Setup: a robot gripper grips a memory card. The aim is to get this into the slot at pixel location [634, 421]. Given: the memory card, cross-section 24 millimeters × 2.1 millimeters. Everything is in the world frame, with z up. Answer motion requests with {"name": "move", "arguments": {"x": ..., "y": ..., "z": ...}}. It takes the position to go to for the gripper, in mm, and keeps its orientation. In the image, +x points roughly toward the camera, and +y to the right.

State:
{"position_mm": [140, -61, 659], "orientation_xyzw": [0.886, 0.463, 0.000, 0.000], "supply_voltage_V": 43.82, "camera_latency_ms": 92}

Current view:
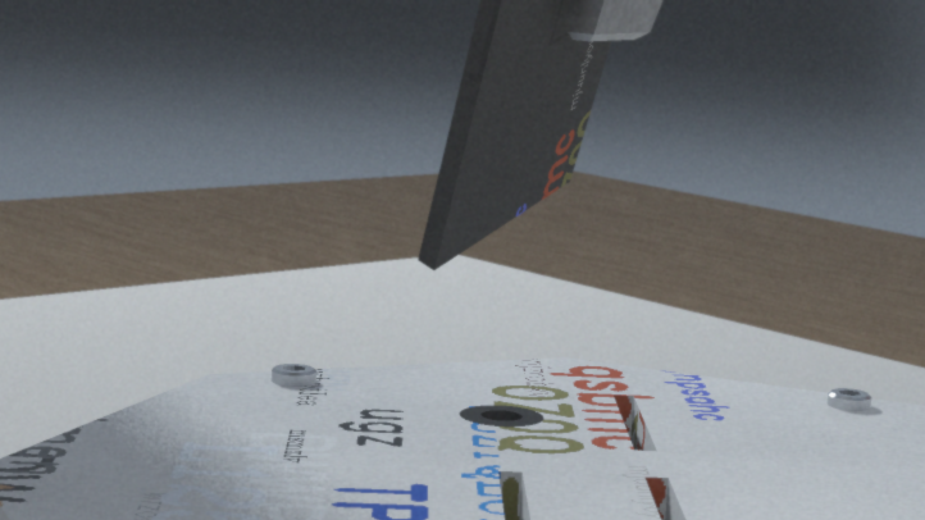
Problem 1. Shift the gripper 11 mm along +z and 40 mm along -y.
{"name": "move", "arguments": {"x": 140, "y": -101, "z": 670}}
